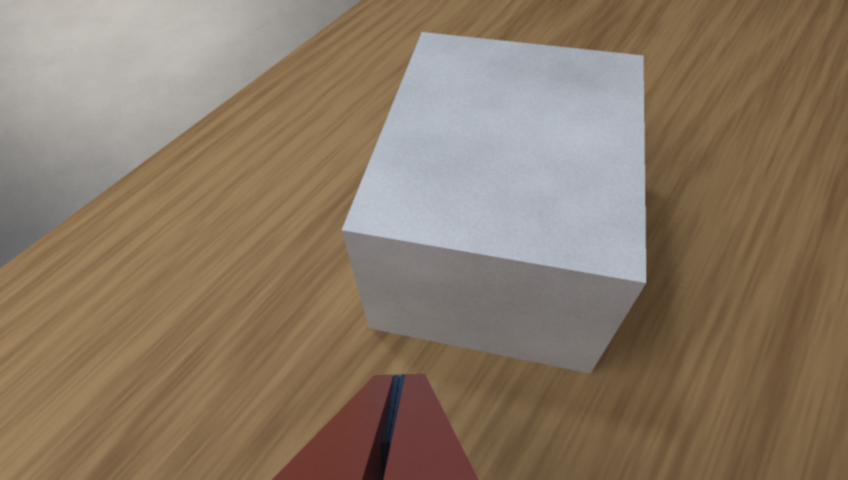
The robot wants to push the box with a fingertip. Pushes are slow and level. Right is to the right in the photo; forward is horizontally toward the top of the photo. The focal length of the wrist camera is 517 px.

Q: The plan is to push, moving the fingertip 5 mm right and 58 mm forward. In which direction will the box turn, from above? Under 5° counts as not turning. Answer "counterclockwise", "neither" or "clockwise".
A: clockwise

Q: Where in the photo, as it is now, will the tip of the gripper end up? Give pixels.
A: [420, 217]

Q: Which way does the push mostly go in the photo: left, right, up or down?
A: up

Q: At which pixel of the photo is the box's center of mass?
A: [502, 195]
